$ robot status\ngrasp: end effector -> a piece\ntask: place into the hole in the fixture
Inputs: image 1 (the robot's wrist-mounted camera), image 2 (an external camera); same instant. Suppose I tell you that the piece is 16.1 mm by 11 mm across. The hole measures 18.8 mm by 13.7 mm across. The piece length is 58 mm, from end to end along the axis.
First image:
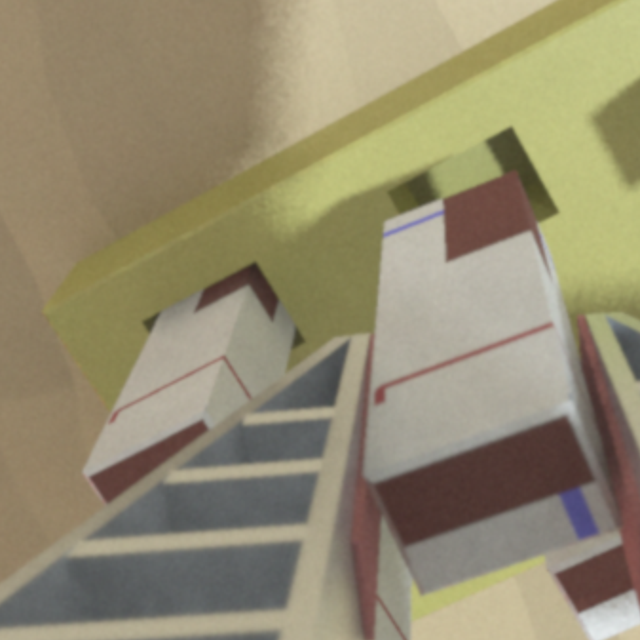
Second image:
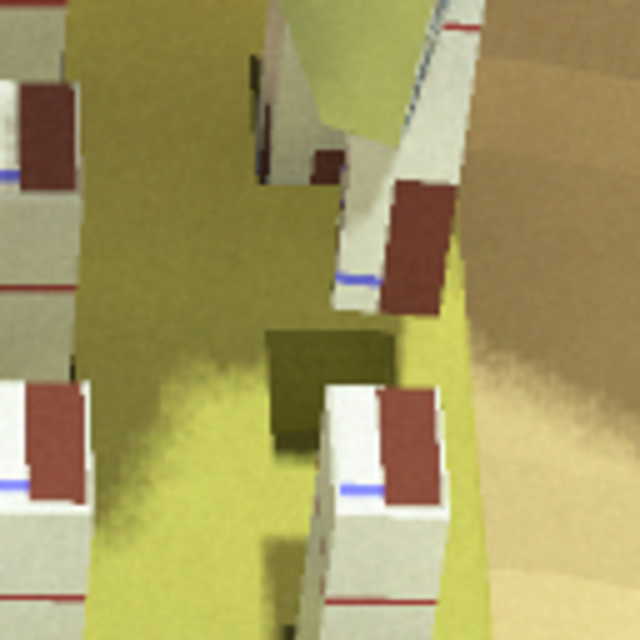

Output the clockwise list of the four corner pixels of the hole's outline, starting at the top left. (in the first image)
[386, 191], [511, 125], [560, 212], [435, 276]
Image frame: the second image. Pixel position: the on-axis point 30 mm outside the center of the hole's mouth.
[357, 213]
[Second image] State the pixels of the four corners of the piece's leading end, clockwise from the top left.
[345, 198], [440, 207], [433, 317], [337, 308]
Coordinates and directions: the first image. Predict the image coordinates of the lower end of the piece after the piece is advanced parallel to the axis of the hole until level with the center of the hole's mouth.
[461, 177]
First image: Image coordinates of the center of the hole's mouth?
[473, 202]
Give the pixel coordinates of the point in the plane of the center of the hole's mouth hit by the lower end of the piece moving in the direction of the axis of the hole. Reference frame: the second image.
[370, 401]
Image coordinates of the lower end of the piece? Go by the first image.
[467, 236]
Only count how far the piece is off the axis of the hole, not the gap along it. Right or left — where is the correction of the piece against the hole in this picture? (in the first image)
Right
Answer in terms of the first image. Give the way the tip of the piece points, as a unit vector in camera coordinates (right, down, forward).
[0.07, -0.29, 0.95]
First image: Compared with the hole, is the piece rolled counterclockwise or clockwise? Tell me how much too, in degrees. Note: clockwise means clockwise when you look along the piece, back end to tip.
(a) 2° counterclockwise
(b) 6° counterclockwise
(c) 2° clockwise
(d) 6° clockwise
d
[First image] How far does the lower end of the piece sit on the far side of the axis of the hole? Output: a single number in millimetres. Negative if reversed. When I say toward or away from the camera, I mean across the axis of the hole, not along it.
-3.6
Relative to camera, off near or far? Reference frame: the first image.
Near
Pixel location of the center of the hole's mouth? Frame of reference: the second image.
[333, 399]
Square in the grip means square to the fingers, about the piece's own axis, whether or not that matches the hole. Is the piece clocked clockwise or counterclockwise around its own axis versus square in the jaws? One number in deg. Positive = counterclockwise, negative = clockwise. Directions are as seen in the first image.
17
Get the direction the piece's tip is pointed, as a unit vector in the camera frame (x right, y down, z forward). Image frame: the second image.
[-0.03, 0.66, 0.75]
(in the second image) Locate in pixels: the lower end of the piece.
[389, 257]
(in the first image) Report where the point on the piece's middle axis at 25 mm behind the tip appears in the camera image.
[476, 322]
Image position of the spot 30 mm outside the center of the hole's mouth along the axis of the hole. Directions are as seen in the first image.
[483, 285]
